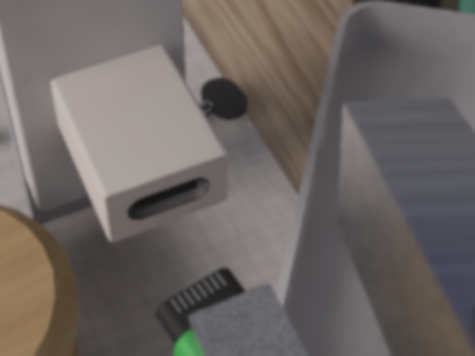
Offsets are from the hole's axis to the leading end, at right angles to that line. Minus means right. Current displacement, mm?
4.6 mm
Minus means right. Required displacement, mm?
-4.6 mm
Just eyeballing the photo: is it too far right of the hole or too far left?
It's too far left.
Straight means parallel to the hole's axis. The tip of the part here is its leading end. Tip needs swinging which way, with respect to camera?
Away from the camera.
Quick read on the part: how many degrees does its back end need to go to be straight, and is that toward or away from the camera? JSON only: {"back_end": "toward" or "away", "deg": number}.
{"back_end": "toward", "deg": 7}
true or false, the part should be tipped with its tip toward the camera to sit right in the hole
false
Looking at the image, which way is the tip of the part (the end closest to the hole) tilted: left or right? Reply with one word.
left
